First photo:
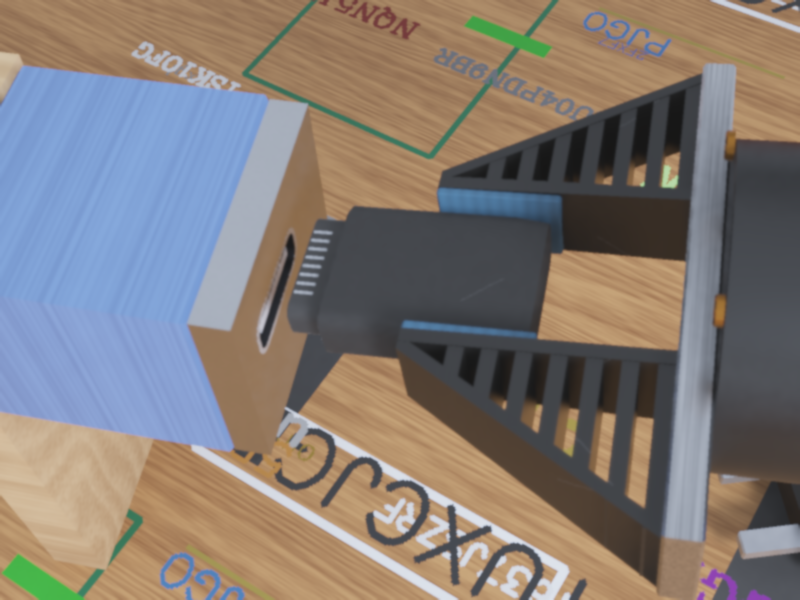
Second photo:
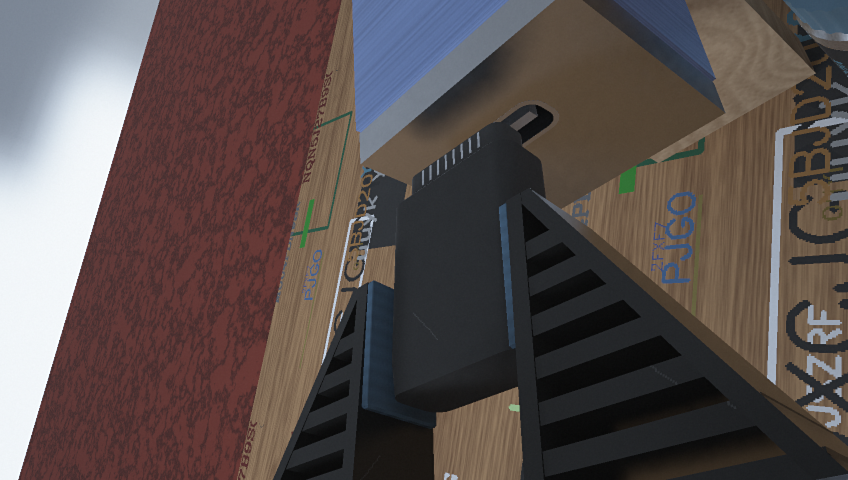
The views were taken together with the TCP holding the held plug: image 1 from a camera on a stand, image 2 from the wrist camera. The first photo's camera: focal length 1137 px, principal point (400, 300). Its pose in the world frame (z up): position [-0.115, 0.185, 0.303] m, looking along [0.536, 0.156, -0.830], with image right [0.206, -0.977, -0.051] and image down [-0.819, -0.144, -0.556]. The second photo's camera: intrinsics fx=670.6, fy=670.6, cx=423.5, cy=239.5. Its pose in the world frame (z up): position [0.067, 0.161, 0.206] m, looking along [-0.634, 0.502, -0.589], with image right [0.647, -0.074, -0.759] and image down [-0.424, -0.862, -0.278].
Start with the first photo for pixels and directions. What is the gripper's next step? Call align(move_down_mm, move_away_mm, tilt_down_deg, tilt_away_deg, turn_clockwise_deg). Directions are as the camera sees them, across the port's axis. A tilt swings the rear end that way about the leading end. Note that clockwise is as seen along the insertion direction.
align(3.7, 8.3, 3, 5, -3)
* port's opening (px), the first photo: (277, 289)
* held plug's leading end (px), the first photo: (306, 274)
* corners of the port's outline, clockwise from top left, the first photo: (291, 227), (296, 252), (264, 354), (257, 330)
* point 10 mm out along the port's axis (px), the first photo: (327, 297)
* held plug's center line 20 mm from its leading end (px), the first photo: (409, 283)
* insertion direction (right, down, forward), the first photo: [-0.98, -0.14, 0.16]
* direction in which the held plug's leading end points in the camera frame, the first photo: [-0.97, -0.09, 0.24]
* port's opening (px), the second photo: (498, 142)
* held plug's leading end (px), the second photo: (464, 159)
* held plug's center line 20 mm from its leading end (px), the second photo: (468, 249)
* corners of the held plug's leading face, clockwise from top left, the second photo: (406, 180), (498, 116), (527, 137), (435, 196)
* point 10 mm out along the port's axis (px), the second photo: (505, 184)
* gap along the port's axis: 7 mm
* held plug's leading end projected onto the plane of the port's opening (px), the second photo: (460, 129)
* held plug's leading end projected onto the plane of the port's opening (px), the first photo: (269, 268)
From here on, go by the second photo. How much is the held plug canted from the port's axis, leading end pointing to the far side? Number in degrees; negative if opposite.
4.3
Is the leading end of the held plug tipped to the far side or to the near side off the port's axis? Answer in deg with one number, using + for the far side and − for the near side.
4.3
